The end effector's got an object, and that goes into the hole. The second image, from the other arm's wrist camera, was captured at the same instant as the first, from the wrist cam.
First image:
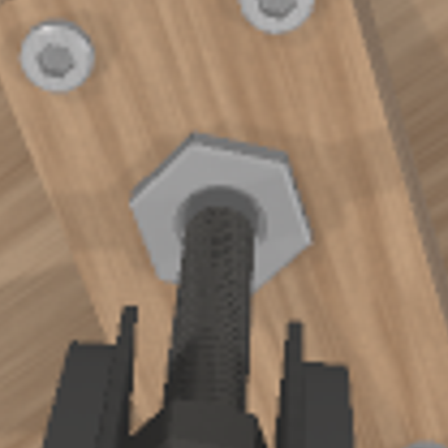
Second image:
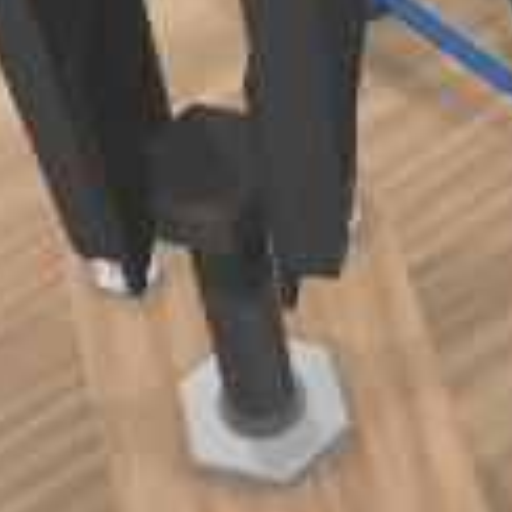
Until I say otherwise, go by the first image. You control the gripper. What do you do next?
It's lined up and straight, so guide it straight in.
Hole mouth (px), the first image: x=220, y=225
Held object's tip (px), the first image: x=219, y=235
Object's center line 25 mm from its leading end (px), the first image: x=203, y=423
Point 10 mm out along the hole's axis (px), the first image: x=214, y=289
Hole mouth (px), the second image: x=262, y=400
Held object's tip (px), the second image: x=260, y=390
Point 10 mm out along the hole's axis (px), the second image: x=249, y=341
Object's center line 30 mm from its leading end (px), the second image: x=216, y=188
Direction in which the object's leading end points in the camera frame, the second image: [-0.03, 0.48, 0.88]
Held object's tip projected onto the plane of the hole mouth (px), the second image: x=262, y=400
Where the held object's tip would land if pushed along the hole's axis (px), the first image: x=220, y=225
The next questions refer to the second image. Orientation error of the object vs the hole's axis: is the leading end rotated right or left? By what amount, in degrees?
0°
